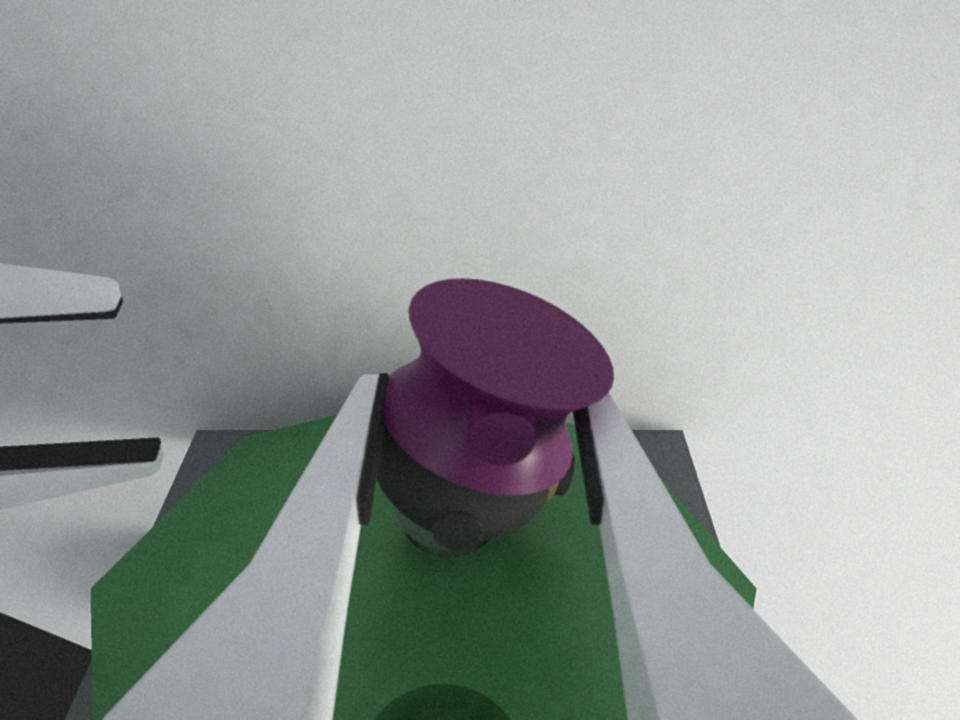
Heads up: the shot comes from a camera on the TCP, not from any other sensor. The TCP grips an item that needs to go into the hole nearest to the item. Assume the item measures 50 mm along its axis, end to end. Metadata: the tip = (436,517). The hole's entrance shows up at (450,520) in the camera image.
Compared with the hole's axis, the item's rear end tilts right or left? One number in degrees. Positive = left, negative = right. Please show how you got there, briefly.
Tip at (436,517)
50 mm back along its center line: (512,339)
If it were straight, that would be at (428,328)
The difference has a component of 84.1 px right
At about 5.22 px/mm, that's 84.1 / 5.22 = 16.1 mm
Its rear end leans asin(16.1 / 50) = 19° that way, so its tip points left
Answer: -19
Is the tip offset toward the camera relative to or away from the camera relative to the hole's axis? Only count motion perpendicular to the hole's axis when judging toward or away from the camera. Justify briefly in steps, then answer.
Tip at (436,517), hole at (450,520)
Gap along the axis ≈ 3.6 mm
Pushed straight in, it lands at (437,528)
Its miss has a component of 7.6 px toward the camera
Scale that way ≈ 3.19 px/mm
Offset = 7.6 / 3.19 = 2.4 mm
Answer: toward
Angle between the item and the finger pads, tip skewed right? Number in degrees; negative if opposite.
-19
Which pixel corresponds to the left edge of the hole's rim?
(406,522)
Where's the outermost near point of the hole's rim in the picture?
(451,553)
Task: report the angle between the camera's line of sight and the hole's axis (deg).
45°
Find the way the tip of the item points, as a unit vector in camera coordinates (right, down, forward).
[-0.32, 0.79, 0.53]
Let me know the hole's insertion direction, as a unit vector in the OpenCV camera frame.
[0.00, 0.83, 0.56]
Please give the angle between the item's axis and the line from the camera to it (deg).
47°
